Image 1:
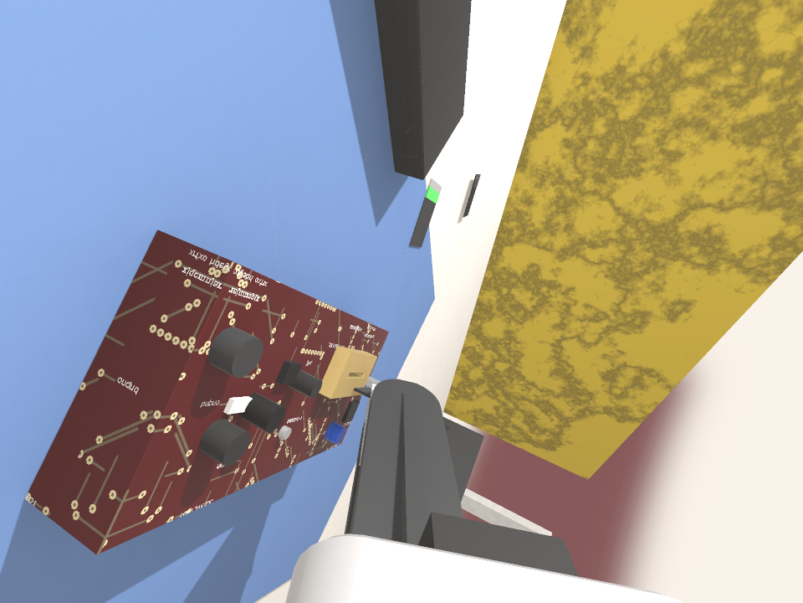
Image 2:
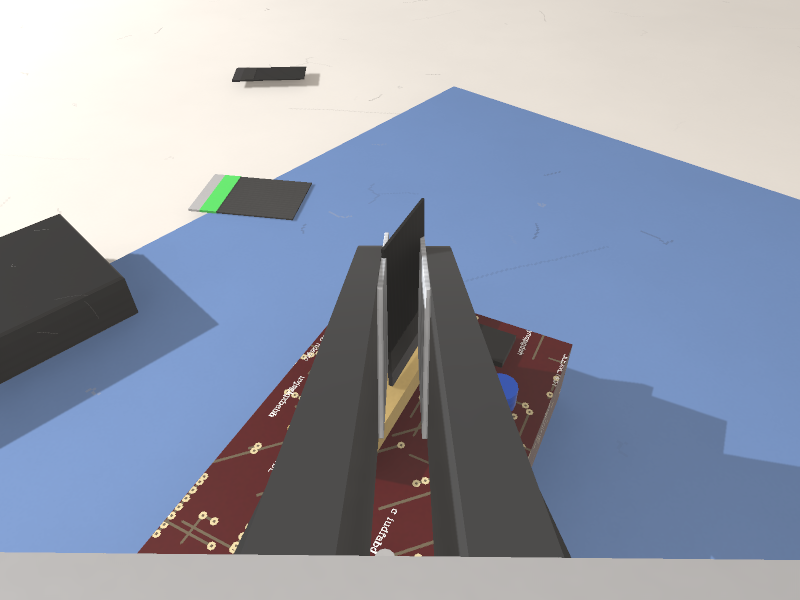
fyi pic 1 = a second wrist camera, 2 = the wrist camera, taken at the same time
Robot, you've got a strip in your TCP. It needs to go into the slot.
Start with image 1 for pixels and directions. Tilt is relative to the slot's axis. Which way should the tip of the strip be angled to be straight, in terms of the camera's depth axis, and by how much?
Toward the camera, 2°
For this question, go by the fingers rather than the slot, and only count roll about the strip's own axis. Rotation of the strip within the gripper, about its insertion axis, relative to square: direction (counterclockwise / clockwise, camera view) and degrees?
clockwise, 26°
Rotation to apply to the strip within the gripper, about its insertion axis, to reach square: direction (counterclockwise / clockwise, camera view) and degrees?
counterclockwise, 26°
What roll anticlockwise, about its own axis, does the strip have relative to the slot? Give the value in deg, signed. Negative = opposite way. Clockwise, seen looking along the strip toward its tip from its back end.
0
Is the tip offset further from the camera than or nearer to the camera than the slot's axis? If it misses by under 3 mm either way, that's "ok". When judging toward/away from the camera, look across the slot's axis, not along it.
Further
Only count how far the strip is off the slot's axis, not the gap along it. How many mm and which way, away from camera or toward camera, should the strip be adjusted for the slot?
10.1 mm toward the camera.
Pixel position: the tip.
(361, 388)
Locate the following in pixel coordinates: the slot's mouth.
(356, 375)
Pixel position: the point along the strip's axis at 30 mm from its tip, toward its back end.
(436, 424)
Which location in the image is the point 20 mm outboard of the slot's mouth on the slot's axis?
(408, 400)
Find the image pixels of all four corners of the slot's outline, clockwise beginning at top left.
(349, 373), (364, 373), (363, 377), (348, 377)
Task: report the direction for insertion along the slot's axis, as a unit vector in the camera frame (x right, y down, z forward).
[-0.89, -0.35, 0.27]
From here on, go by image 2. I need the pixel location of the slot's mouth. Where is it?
(363, 385)
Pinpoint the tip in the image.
(407, 358)
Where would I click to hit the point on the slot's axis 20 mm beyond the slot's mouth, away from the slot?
(358, 310)
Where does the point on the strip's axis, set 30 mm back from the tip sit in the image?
(404, 242)
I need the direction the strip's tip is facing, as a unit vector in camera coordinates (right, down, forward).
[0.03, 0.71, 0.70]
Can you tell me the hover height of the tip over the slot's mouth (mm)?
0.7 mm
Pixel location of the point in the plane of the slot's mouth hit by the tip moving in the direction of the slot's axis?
(407, 361)
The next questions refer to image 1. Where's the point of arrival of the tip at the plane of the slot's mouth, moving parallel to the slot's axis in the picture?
(360, 387)
